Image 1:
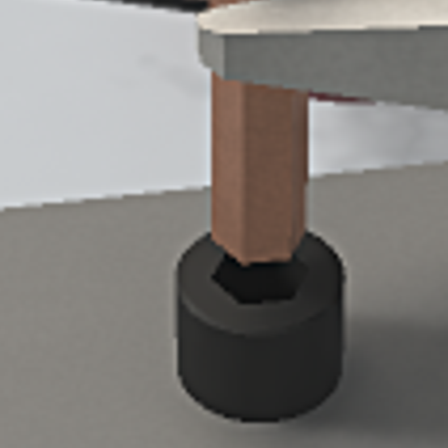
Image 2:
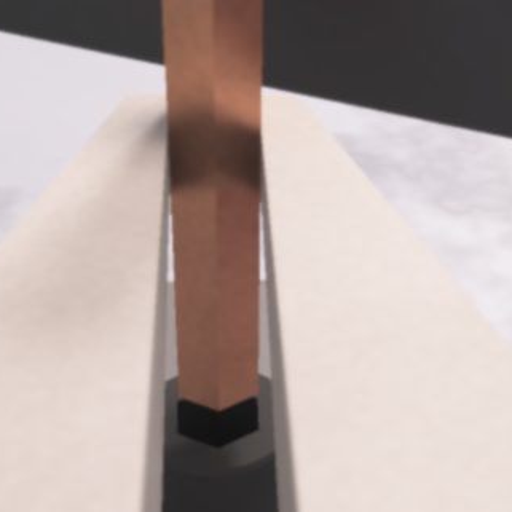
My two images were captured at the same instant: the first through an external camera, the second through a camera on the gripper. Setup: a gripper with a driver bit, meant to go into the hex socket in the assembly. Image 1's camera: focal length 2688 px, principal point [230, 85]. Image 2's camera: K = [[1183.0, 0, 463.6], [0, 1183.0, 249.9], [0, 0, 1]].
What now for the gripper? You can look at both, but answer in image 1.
It's lined up and straight, so slide it straight in.
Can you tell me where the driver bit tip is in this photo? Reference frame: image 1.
[259, 238]
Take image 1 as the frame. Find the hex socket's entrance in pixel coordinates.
[260, 273]
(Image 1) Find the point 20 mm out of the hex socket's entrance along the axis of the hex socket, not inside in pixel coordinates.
[260, 85]
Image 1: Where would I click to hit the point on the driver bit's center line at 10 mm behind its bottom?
[260, 145]
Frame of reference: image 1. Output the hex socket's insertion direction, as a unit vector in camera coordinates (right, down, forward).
[0.00, 0.78, 0.62]
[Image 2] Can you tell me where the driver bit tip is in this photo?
[218, 383]
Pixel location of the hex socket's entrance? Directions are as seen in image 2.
[217, 415]
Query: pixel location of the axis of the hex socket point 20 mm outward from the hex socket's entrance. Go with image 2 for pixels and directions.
[215, 237]
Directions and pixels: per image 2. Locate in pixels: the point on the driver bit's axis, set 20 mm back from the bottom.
[215, 197]
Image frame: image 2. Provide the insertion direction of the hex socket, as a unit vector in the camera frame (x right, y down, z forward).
[-0.11, 0.81, 0.58]
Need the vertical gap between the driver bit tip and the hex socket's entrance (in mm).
4
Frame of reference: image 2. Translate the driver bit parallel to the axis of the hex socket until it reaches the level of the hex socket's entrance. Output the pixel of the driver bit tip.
[219, 415]
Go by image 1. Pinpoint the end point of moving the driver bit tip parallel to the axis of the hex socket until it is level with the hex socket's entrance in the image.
[259, 272]
